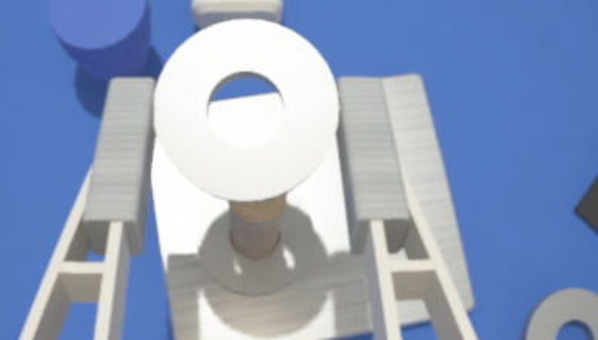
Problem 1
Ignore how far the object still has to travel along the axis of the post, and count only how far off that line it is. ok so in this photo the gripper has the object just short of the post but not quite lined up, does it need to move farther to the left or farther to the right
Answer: farther to the right
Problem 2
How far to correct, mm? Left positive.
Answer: -3 mm
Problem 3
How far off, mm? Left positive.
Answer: 3 mm
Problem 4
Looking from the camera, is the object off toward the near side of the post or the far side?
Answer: Far side
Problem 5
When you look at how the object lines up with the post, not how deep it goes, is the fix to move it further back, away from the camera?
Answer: No
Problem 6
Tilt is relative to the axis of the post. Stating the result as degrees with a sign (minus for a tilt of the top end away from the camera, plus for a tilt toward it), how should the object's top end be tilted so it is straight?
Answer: -8°
